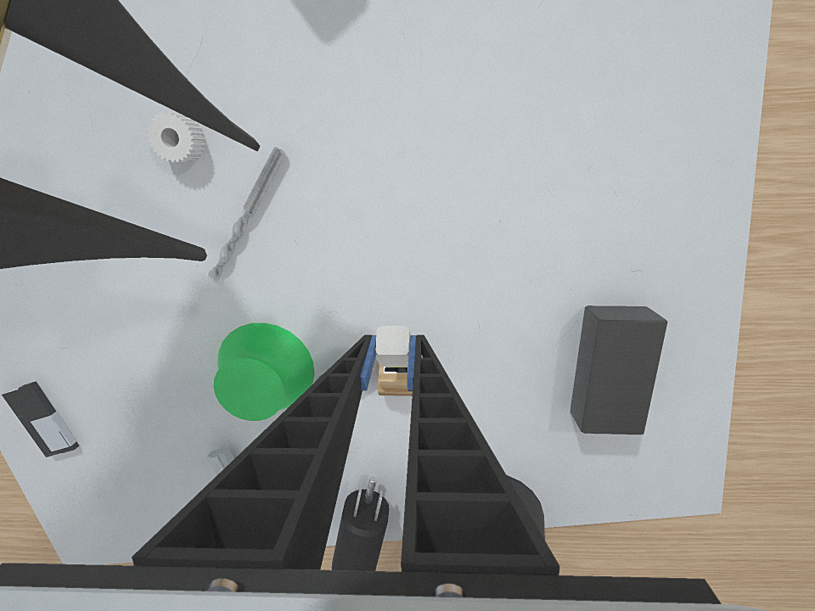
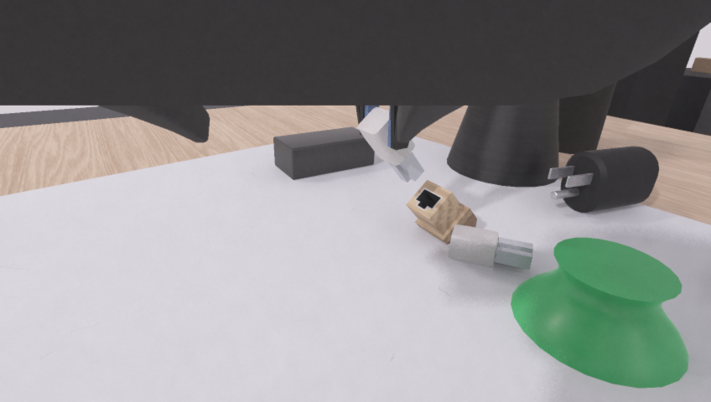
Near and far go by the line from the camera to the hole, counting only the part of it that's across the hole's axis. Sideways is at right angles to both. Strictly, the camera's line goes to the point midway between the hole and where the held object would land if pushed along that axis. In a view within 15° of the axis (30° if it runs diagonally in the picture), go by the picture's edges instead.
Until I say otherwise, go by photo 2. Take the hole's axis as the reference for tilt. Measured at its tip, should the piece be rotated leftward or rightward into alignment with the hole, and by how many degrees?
Rightward, 2°
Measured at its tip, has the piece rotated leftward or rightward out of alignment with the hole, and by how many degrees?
Leftward, 2°
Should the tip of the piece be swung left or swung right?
It should be swung right.
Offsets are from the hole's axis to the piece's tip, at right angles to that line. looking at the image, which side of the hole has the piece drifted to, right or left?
right
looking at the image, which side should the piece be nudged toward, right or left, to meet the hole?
left
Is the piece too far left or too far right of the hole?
right
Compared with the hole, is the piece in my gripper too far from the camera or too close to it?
It's too far from the camera.
